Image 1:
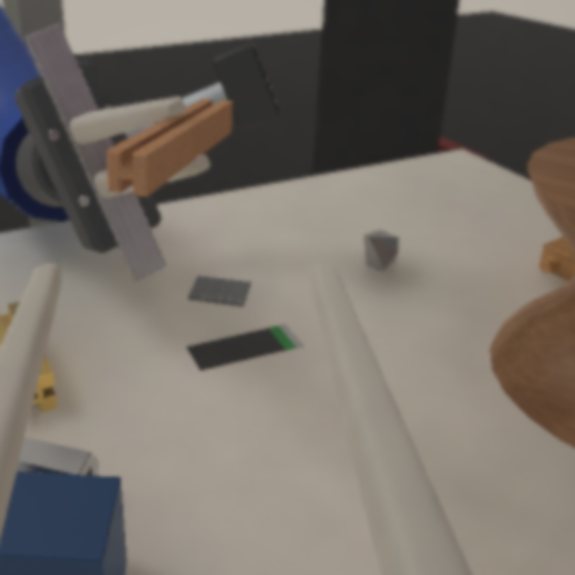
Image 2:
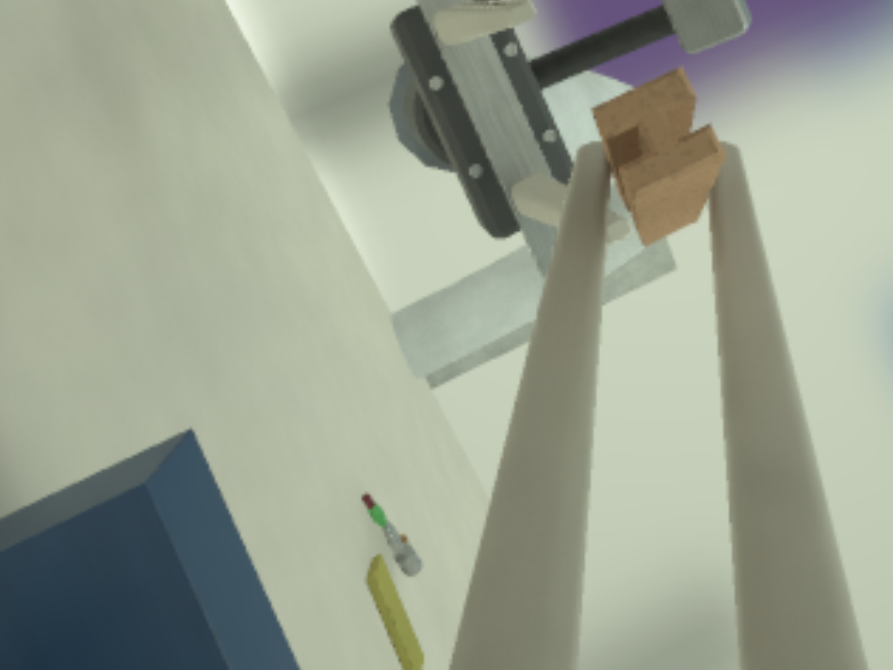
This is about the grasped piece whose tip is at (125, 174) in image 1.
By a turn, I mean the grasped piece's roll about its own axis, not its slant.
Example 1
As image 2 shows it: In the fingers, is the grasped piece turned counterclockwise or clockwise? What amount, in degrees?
26° counterclockwise
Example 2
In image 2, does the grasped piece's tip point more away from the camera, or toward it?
Away
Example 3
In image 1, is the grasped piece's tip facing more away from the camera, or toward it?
Toward
